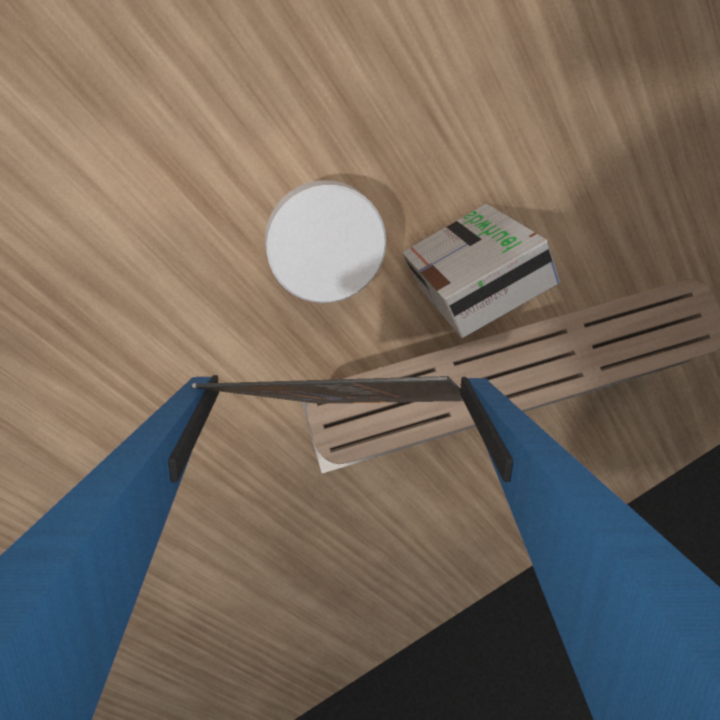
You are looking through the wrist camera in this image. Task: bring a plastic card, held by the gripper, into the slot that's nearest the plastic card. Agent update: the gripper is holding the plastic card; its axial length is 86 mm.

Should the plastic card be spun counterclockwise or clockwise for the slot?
Counterclockwise
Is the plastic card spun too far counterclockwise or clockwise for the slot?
Clockwise
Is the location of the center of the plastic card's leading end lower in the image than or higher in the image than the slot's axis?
Lower
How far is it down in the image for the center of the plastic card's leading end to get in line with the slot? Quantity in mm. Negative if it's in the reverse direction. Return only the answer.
-2
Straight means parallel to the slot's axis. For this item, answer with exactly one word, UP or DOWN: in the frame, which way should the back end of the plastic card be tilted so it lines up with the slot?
UP
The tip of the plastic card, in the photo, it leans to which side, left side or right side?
right
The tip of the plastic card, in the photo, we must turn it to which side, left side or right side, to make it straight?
left
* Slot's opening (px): [384, 408]
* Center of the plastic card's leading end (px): [391, 401]
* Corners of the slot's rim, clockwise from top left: [324, 424], [441, 389], [442, 393], [325, 428]
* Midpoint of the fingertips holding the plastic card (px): [340, 384]
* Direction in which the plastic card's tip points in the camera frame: [0.25, 0.11, 0.96]
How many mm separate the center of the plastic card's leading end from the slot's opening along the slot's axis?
Hard to tell when looking along the axis: about 28 to 54 mm. A side view would settle it.
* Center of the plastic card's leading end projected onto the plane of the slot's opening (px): [379, 414]
